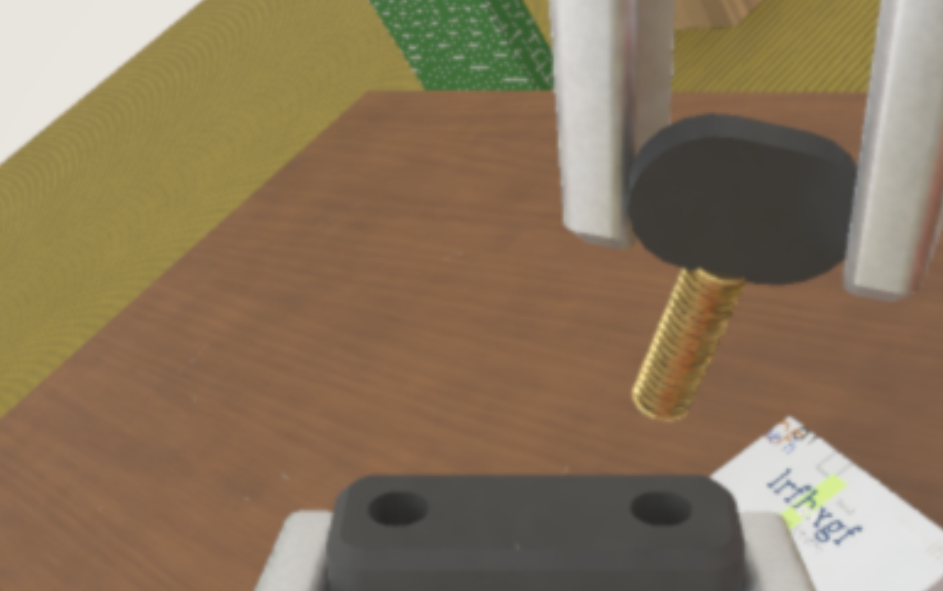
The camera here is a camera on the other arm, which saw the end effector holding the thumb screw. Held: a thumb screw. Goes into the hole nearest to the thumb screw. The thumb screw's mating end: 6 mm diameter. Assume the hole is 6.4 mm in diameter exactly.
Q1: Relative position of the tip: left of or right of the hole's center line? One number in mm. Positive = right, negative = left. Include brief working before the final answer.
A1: Tip at [660, 400], hole at [661, 508]
Gap along the axis ≈ 11.9 mm
Pushed straight in, it lands at [655, 500]
Its miss has a component of 6.4 px left
Scale that way ≈ 9.8 px/mm
Offset = 6.4 / 9.8 = 0.7 mm
Answer: -0.7
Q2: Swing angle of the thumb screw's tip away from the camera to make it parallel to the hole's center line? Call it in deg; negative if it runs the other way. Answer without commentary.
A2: -14
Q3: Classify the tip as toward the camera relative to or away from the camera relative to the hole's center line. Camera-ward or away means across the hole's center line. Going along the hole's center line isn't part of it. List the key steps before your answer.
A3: Tip at [660, 400], hole at [661, 508]
Gap along the axis ≈ 11.9 mm
Pushed straight in, it lands at [655, 500]
Its miss has a component of 7.7 px away from the camera
Scale that way ≈ 5.51 px/mm
Offset = 7.7 / 5.51 = 1.4 mm
Answer: away
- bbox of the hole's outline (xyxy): [630, 491, 692, 526]
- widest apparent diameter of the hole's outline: 62 px
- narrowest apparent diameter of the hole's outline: 35 px
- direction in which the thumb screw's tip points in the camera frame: [-0.23, 0.68, 0.70]
